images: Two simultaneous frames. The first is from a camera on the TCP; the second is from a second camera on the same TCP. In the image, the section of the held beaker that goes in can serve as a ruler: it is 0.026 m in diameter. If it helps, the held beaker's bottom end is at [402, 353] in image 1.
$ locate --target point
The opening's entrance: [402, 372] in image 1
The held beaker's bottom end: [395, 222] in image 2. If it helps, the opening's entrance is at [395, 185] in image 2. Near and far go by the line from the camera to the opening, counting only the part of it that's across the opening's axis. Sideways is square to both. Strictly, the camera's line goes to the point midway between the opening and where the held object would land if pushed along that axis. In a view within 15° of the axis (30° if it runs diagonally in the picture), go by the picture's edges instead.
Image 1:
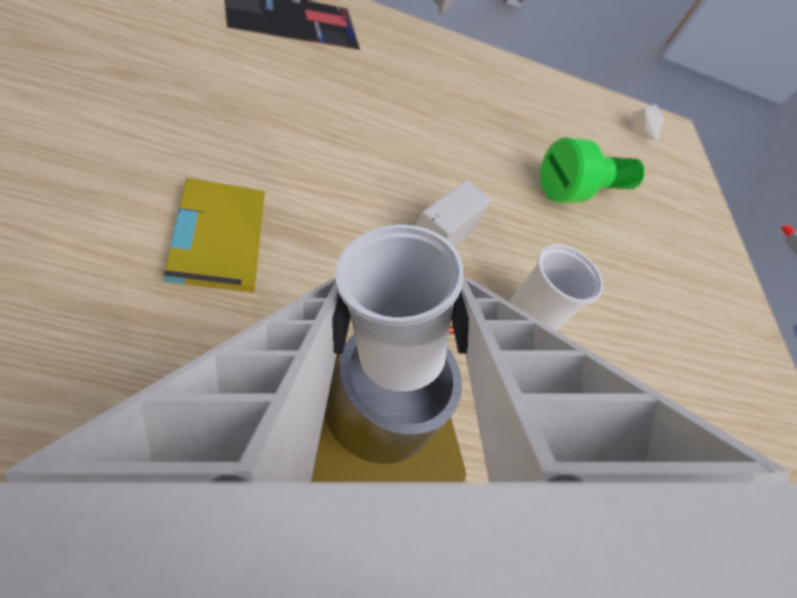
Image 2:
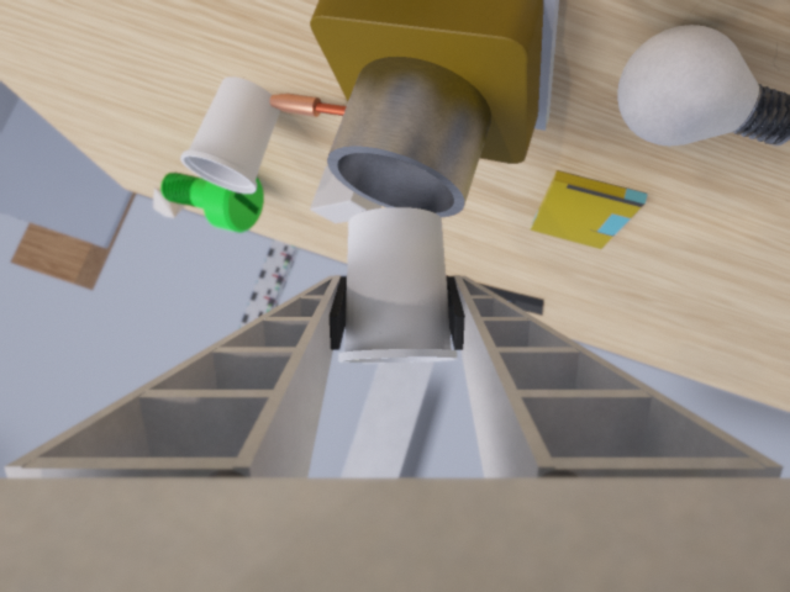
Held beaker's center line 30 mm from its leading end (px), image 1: [400, 290]
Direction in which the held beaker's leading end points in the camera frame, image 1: [0.02, 0.63, 0.78]
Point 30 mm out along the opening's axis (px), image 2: [361, 284]
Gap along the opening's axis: 1.01 cm
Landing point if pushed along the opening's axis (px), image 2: [406, 190]
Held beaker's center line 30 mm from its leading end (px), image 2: [397, 329]
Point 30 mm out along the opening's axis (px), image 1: [436, 322]

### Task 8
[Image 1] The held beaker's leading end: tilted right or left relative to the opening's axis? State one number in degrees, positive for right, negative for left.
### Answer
18

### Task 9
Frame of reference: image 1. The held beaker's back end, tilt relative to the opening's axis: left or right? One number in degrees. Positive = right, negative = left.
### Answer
-18
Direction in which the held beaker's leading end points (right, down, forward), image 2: [-0.02, -0.99, 0.17]
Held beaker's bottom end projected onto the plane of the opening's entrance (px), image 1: [392, 368]
